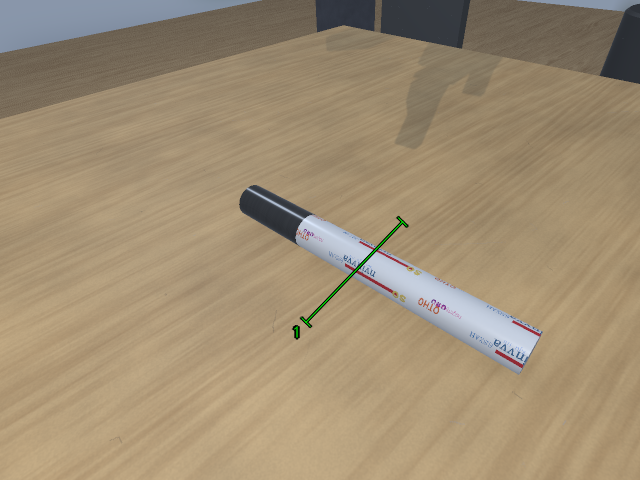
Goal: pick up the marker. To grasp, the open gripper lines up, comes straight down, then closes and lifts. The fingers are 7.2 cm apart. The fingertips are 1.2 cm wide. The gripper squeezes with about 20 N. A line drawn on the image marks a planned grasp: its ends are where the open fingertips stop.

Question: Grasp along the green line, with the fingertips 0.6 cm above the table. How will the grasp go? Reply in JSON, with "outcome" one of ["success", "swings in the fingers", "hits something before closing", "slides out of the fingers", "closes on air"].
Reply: {"outcome": "success"}
